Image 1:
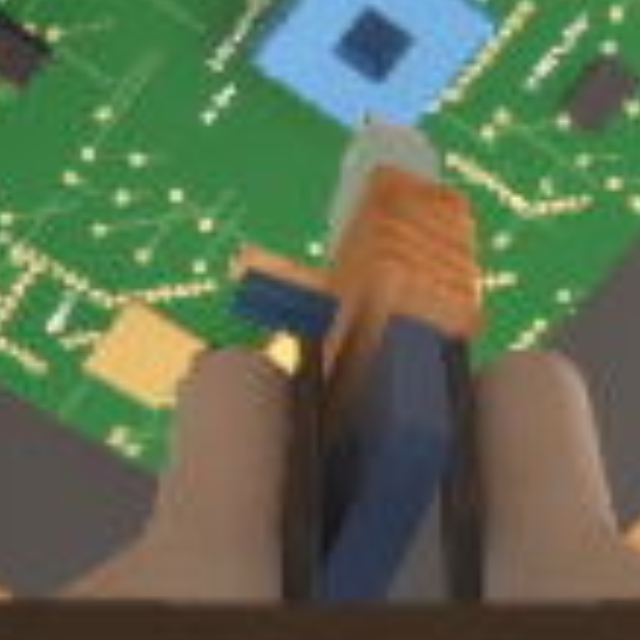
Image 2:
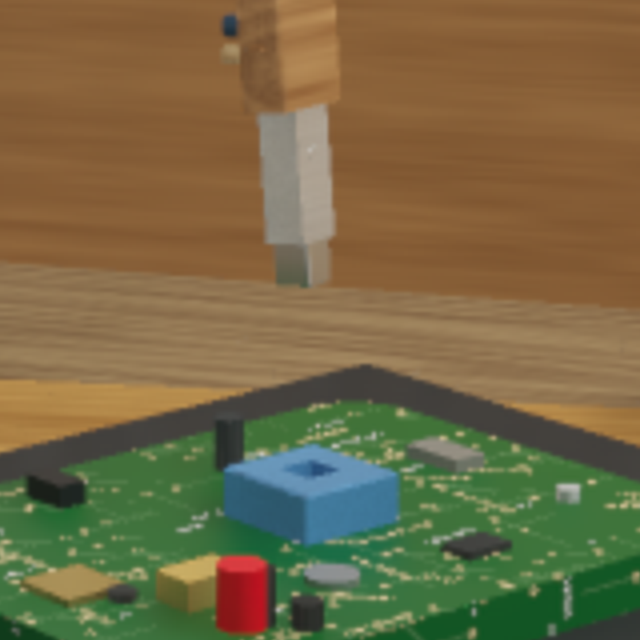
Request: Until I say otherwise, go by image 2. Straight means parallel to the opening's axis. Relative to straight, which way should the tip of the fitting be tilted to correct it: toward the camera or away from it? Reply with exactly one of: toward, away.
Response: away
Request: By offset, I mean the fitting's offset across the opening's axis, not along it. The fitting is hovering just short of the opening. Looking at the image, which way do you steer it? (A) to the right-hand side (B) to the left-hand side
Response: A
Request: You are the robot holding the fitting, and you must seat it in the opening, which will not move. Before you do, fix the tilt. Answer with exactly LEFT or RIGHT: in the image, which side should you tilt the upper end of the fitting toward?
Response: RIGHT
